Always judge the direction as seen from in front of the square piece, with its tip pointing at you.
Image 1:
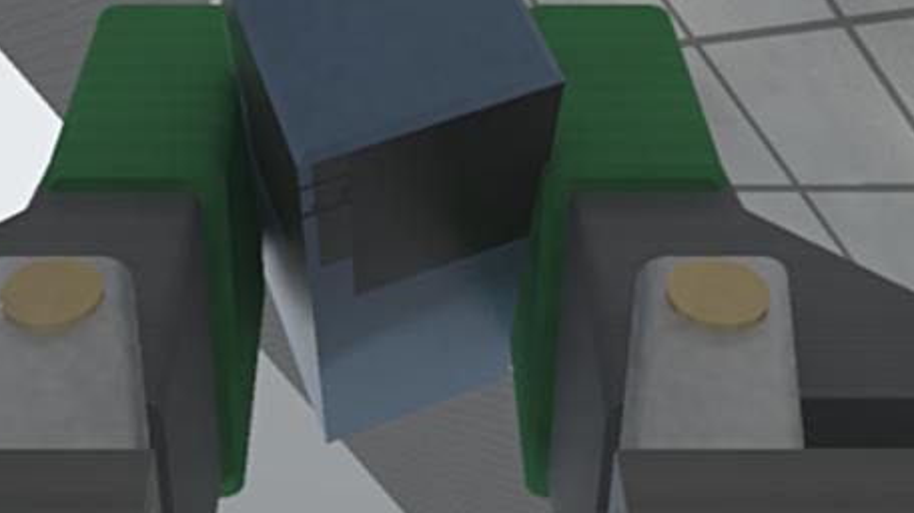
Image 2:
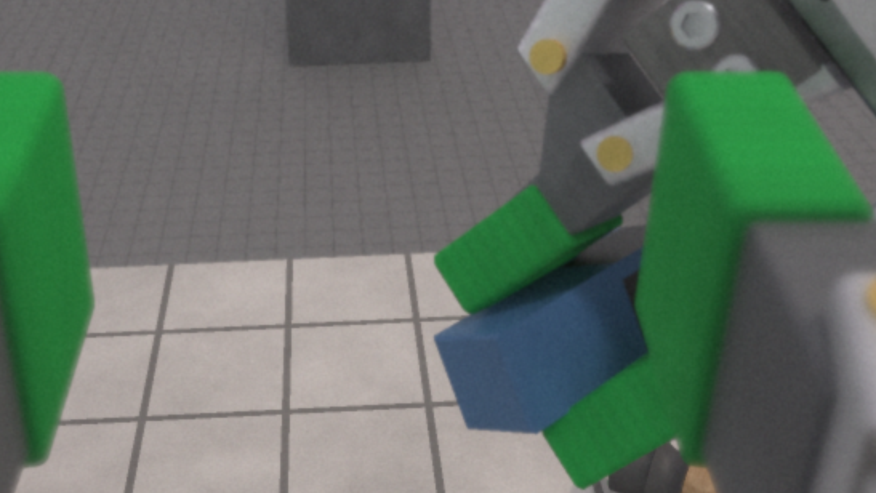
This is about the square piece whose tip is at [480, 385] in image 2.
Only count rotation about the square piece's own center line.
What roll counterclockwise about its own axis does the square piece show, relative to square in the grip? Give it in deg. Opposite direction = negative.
-20.6

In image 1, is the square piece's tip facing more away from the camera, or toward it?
away

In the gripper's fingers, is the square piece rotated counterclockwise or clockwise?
clockwise
